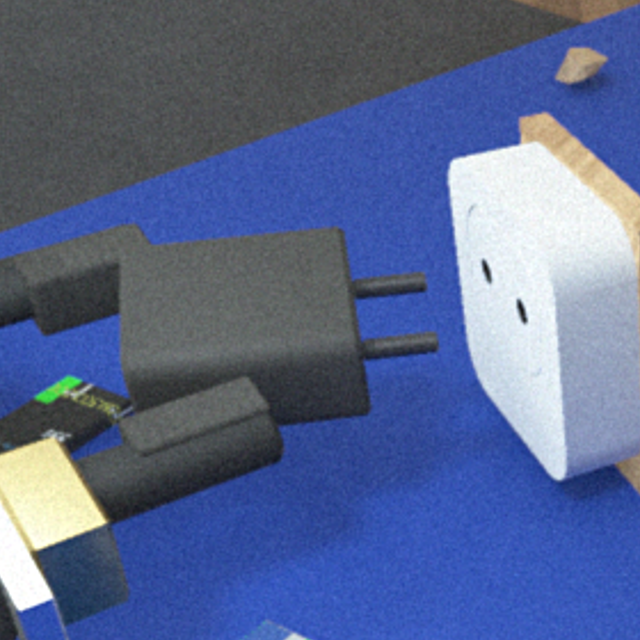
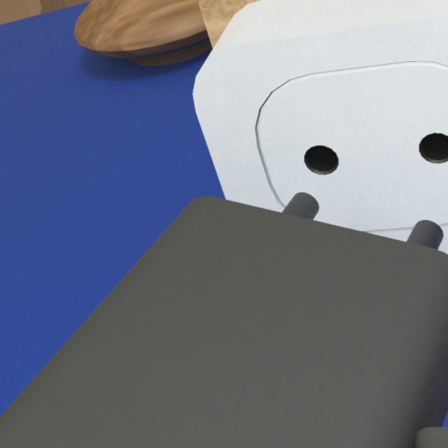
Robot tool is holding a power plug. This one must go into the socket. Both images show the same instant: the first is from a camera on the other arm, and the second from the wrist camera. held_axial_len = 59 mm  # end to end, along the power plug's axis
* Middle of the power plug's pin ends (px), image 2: (366, 215)
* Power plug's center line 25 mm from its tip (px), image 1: (308, 325)
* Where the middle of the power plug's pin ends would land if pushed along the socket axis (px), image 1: (504, 292)

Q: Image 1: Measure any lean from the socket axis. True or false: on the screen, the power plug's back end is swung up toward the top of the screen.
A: True
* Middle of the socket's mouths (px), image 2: (378, 154)
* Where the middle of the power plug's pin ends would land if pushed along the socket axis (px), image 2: (378, 156)
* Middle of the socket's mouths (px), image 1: (504, 291)

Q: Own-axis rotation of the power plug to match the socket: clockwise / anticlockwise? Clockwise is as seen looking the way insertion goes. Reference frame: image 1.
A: Anticlockwise
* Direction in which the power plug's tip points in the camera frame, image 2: [0.37, -0.54, 0.75]
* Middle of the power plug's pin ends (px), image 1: (432, 310)

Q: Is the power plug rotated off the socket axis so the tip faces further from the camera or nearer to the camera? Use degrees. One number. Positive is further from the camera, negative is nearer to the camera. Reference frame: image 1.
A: -12

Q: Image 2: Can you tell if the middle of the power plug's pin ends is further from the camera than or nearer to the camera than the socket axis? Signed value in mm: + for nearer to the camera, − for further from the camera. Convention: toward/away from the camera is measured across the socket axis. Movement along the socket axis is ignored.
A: -0.3

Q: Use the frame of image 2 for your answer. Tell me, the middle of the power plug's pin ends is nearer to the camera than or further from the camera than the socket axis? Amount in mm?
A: 0.3 mm further
